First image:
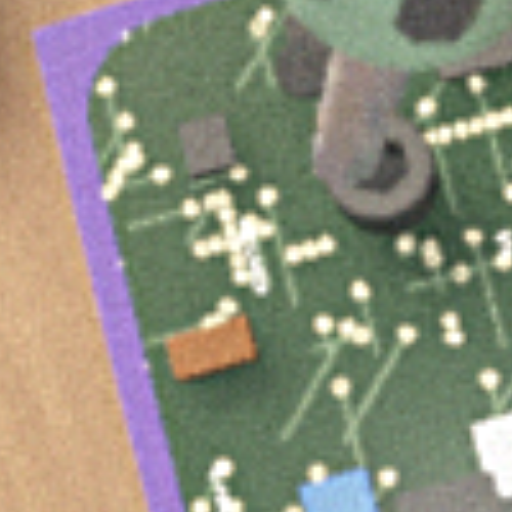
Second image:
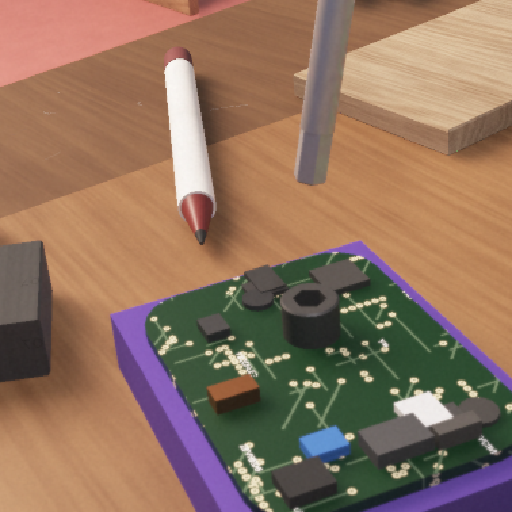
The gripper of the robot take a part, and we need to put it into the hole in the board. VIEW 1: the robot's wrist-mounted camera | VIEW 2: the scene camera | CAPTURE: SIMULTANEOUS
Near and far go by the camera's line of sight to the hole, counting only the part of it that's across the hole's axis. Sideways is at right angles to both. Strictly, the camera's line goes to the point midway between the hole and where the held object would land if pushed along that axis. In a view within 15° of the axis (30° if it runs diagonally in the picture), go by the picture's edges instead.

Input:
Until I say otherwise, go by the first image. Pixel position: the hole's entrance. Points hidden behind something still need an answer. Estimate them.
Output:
x=378, y=164

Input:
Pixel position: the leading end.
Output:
x=343, y=159

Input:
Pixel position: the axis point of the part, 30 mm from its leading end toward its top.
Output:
x=378, y=39

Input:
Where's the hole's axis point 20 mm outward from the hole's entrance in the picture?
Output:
x=355, y=112

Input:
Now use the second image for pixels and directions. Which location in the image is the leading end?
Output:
x=309, y=179

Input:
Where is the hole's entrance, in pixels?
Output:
x=309, y=298

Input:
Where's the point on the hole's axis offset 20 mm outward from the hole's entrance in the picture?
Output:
x=303, y=211

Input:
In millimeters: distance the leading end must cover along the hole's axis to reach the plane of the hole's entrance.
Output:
30.7 mm

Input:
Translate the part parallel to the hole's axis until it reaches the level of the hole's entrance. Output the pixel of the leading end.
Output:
x=318, y=319

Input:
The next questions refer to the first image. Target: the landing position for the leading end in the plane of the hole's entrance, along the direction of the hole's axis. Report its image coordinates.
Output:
x=379, y=234

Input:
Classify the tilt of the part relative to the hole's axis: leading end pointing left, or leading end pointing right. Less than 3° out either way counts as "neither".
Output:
Left

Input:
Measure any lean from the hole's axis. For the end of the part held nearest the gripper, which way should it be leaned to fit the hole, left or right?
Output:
left

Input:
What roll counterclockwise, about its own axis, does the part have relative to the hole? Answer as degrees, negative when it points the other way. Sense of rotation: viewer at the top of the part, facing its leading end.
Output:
-16

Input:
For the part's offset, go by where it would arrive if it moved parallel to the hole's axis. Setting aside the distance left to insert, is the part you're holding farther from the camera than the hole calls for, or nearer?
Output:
Nearer

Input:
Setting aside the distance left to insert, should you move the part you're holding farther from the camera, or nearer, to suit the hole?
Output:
Farther

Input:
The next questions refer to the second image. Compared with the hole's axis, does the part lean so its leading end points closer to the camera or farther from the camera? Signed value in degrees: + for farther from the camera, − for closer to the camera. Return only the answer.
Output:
-5

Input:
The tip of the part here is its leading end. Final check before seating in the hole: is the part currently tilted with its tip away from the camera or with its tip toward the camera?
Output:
It is tilted with its tip 5° toward the camera.
